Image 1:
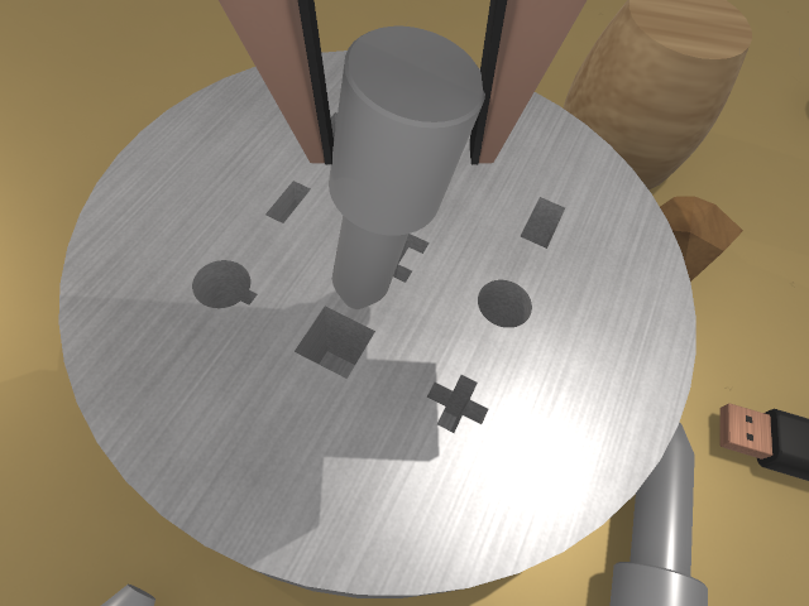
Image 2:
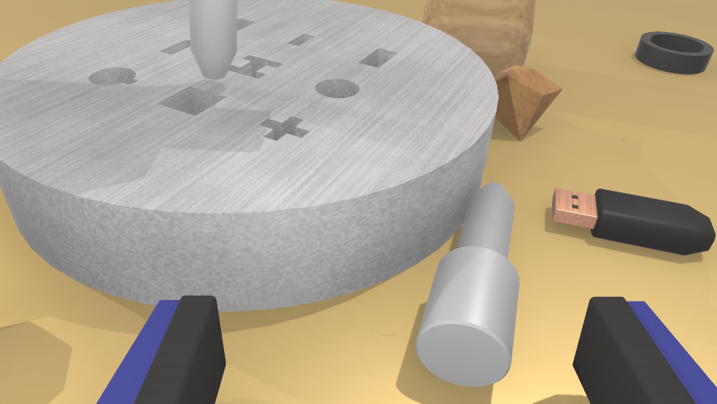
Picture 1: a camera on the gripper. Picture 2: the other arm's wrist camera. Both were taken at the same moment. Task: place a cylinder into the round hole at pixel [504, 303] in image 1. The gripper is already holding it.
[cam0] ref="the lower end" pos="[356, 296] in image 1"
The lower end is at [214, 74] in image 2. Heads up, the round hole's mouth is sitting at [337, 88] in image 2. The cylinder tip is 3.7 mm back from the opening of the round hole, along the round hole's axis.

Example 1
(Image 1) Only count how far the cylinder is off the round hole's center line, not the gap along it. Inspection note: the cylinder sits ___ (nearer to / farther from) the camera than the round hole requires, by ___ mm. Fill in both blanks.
Nearer to, 12.2 mm
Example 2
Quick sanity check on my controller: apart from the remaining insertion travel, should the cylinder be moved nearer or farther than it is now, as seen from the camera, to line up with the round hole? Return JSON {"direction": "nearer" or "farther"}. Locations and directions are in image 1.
{"direction": "farther"}
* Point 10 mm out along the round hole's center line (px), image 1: [516, 282]
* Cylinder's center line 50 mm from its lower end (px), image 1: [398, 142]
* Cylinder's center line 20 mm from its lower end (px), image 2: [213, 7]
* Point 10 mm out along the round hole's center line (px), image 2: [338, 57]
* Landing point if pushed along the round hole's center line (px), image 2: [215, 86]
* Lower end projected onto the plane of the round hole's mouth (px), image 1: [356, 304]
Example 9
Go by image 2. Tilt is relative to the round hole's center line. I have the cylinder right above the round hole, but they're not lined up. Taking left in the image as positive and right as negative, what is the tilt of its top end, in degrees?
-6°
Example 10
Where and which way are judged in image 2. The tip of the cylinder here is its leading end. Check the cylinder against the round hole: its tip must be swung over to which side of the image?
Right
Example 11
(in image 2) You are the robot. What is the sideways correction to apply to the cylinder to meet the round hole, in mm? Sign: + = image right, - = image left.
+36.9 mm
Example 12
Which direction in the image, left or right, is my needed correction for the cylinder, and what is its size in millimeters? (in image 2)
Right, 36.9 mm
